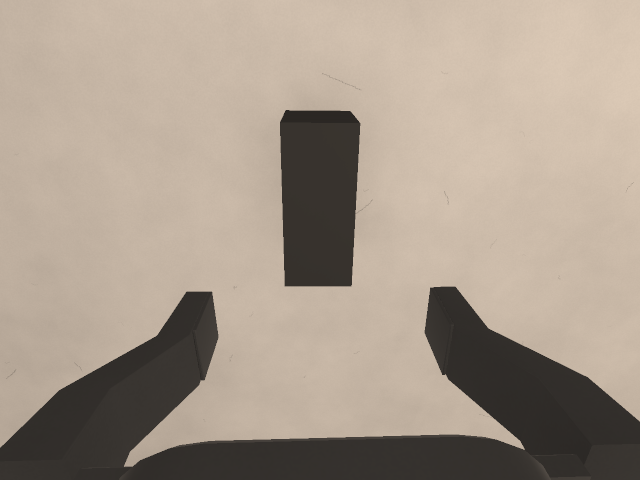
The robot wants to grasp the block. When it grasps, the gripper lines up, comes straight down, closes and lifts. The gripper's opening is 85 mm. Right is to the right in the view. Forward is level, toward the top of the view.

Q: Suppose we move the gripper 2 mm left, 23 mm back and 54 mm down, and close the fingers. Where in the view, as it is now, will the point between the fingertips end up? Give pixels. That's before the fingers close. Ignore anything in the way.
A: [315, 290]

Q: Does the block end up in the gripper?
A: No

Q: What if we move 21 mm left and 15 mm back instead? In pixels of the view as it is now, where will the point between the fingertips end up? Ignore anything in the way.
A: [271, 342]

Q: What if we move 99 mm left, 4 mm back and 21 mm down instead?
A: [99, 295]

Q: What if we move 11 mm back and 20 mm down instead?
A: [320, 306]

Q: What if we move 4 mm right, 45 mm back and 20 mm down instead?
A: [327, 363]

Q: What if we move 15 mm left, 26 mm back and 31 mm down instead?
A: [290, 318]

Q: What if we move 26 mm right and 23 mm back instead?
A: [382, 356]

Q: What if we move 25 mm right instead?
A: [383, 311]
